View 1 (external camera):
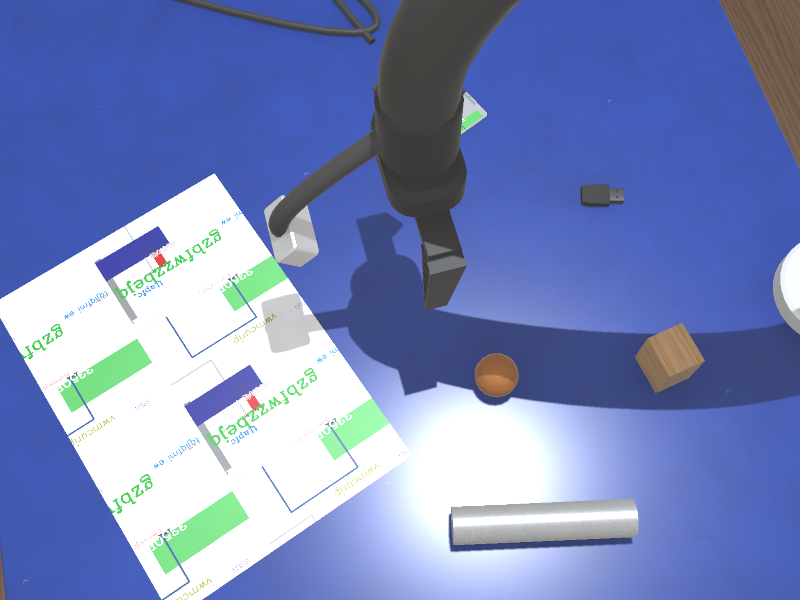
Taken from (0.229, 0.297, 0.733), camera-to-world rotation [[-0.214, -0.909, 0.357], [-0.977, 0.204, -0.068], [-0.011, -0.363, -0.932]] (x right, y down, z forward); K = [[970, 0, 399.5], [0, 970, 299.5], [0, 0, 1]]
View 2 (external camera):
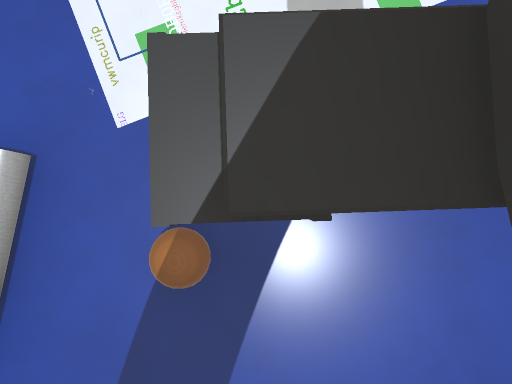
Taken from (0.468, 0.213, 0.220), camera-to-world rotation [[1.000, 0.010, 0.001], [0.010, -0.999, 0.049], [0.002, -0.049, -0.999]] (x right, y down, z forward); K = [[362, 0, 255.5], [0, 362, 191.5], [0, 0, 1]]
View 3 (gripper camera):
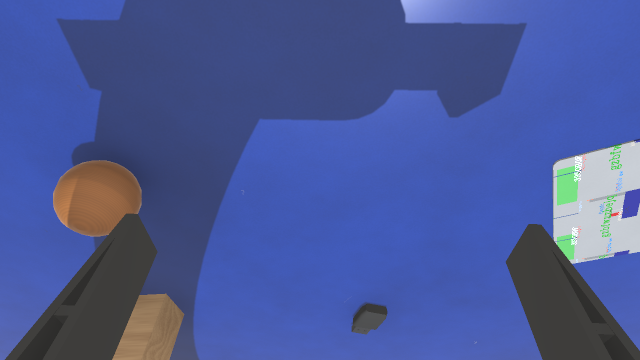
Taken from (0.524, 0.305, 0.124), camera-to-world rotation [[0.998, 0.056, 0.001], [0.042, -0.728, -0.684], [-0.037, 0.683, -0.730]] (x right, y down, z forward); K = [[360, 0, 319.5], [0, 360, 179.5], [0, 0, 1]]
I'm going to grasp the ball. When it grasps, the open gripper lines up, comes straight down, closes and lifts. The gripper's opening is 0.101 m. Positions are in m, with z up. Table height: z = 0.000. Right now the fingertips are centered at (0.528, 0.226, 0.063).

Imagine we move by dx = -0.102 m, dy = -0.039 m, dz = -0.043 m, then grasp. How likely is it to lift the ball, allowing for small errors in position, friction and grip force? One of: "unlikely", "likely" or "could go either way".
likely

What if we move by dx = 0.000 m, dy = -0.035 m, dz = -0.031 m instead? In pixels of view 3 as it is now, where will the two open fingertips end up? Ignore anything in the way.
(202, 228) and (452, 235)
